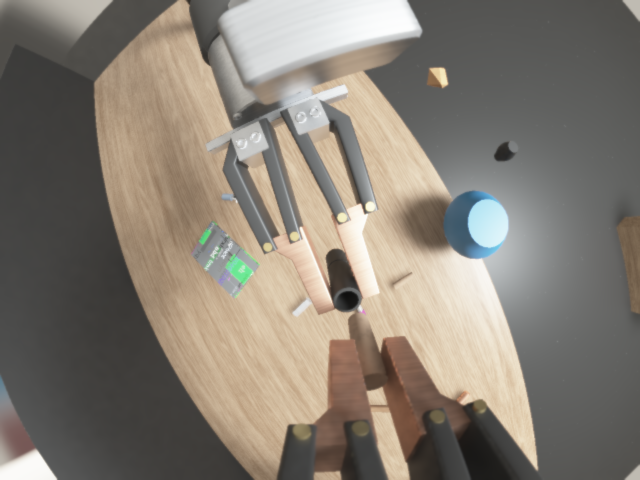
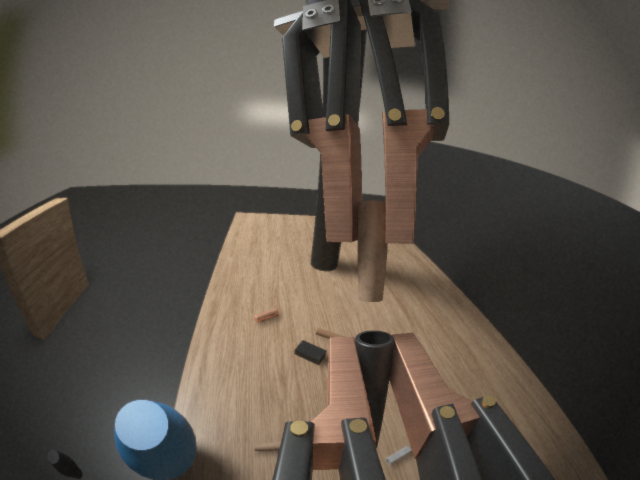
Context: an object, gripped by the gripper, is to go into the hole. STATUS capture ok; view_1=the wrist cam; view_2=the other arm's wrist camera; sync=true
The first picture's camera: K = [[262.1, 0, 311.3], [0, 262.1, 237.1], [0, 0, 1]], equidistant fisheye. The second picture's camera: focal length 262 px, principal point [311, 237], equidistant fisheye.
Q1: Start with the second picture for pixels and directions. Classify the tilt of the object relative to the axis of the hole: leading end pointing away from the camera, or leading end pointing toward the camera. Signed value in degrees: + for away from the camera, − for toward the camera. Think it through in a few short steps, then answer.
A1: If it were straight, the object would be seen about 73° from end-on
It's seen about 80° from end-on
Its rear end leans 80 - 73 = 7° away from the camera, so its leading end points toward the camera
Answer: -7

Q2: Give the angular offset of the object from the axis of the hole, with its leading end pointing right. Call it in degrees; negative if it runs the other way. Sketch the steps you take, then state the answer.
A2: Leading end at [370, 299]
30 mm back along its center line: [373, 222]
If it were straight, that would be at [372, 221]
The difference has a component of 0.8 px right
At about 2.61 px/mm, that's 0.8 / 2.61 = 0.3 mm
Its rear end leans asin(0.3 / 30) = 1° that way, so its leading end points left
Answer: -1

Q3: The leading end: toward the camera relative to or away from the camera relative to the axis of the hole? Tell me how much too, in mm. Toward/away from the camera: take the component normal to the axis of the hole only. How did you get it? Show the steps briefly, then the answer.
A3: The second picture: leading end at [370, 299], hole at [374, 337]
The first picture: leading end at [357, 320], hole at [347, 300]
Let g be the gap along the axis, d the offset away from the second picture's camera, and s the offset to the right in the second picture
s ≈ -2.7 mm
In the second picture it looks 14.6 mm out along the axis: 0.91 g + 0.42 d + 0.01 s = 14.6
In the first picture it looks 10.4 mm out along the axis: 0.53 g + 0.84 d - 0.12 s = 10.4
Solving: g = 14.9 mm, d = 2.6 mm
Answer: away, 2.6 mm

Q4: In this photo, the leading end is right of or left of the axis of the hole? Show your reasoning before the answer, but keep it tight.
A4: Leading end at [370, 299], hole at [374, 337]
Gap along the axis ≈ 14.9 mm
Pushed straight in, it lands at [368, 334]
Its miss has a component of 6.8 px left
Scale that way ≈ 2.51 px/mm
Offset = 6.8 / 2.51 = 2.7 mm
Answer: left

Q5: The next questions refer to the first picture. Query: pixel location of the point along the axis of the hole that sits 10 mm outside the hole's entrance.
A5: [350, 311]

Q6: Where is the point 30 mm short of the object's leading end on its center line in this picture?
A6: [369, 368]

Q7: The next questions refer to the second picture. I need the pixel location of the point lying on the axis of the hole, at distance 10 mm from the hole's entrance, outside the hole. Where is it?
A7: [376, 314]

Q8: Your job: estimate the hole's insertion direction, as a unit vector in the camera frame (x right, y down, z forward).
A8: [0.00, 1.00, 0.06]

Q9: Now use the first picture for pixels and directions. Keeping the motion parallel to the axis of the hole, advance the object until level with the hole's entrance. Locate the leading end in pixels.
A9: [353, 304]

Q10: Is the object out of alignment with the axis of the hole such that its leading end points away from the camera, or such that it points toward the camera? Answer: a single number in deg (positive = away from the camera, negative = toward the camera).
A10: -7

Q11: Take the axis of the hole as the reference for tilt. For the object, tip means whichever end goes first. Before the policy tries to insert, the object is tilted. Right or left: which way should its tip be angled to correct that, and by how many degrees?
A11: Left, 2 degrees
